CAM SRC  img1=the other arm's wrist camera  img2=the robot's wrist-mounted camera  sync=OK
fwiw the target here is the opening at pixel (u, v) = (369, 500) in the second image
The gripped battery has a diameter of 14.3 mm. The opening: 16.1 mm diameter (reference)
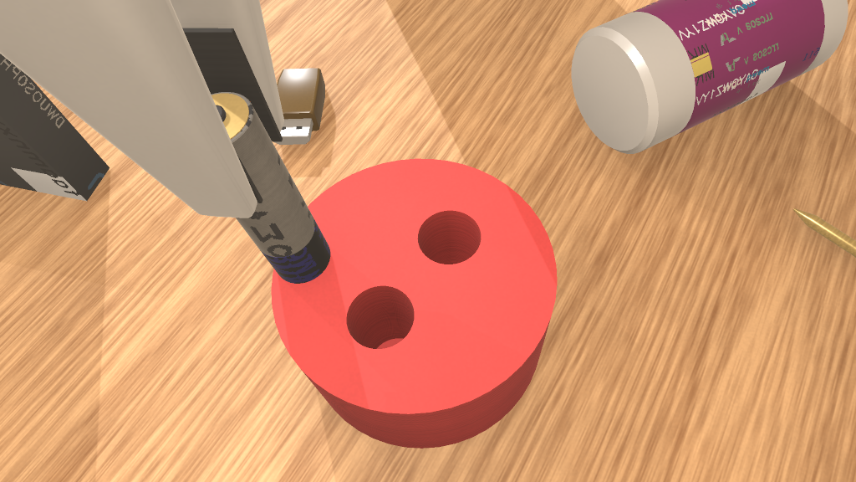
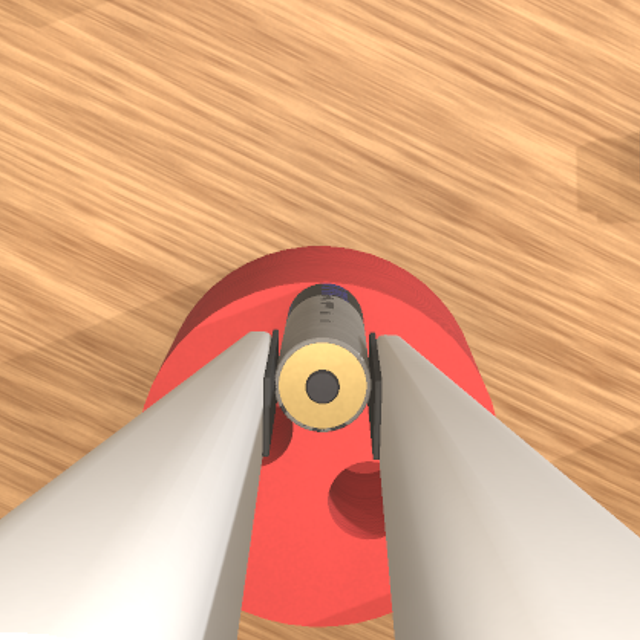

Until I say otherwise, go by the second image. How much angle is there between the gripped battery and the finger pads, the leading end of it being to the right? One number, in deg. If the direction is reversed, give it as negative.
0
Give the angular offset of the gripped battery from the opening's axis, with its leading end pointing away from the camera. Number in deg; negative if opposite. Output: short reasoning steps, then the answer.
Leading end at [325, 320]
50 mm back along its center line: [322, 385]
If it were straight, that would be at [323, 404]
The difference has a component of 19.0 px nearer to the camera
At about 6.53 px/mm, that's 19.0 / 6.53 = 2.9 mm
Its tail end leans asin(2.9 / 50) = 3° that way, so its leading end points further from the camera
Final answer: +3
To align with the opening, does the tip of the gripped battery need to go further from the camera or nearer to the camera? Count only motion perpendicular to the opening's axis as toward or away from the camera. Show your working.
The second image: leading end at [325, 320], opening at [369, 500]
The first image: leading end at [303, 259], opening at [449, 236]
Let g be the gap along the axis, d the offset away from the second image's camera, and s the offset to the right in the second image
s ≈ -7.0 mm
In the second image it looks -33.7 mm out along the axis: 0.39 g + 0.92 d + 0.03 s = -33.7
In the first image it looks -2.9 mm out along the axis: 0.53 g - 0.07 d + 0.85 s = -2.9
Solving: g = 0.9 mm, d = -36.8 mm
Final answer: further
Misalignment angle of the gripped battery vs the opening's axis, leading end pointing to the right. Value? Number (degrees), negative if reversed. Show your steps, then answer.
Leading end at [325, 320]
50 mm back along its center line: [322, 385]
If it were straight, that would be at [323, 404]
The difference has a component of 0.0 px to the right
At about 6.81 px/mm, that's 0.0 / 6.81 = 0.0 mm
Its tail end leans asin(0.0 / 50) = 0° that way
Final answer: 0
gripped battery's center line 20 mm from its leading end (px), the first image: [274, 214]
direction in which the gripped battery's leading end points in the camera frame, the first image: [0.13, 0.52, 0.84]
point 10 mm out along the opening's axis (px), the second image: [370, 522]
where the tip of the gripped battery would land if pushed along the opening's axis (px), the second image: [325, 319]
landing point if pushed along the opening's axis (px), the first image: [303, 260]
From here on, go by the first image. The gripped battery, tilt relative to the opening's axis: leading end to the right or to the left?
right
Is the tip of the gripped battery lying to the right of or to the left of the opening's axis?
left
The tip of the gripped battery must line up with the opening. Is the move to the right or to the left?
right
